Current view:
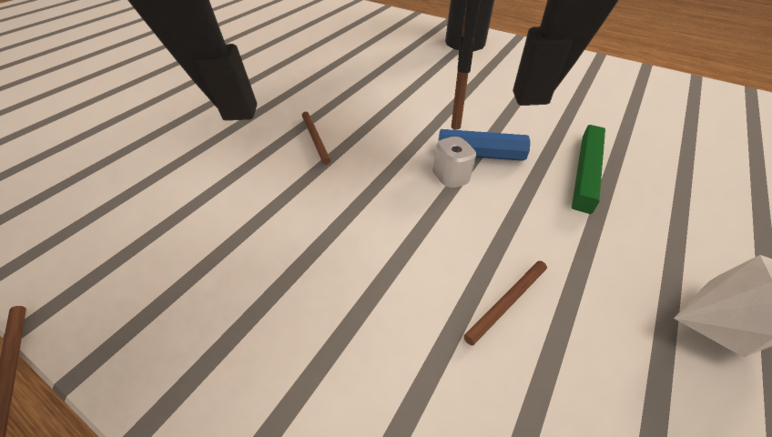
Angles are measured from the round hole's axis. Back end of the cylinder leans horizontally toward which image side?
Left
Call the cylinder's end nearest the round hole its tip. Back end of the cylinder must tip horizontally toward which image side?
Right
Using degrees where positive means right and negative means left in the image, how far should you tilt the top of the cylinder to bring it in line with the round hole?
2°
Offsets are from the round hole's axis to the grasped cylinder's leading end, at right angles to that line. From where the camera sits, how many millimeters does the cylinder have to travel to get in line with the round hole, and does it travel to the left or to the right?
3.1 mm, to the right
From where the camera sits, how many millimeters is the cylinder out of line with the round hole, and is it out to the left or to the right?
3.1 mm, to the left
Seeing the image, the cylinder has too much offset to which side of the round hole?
The left
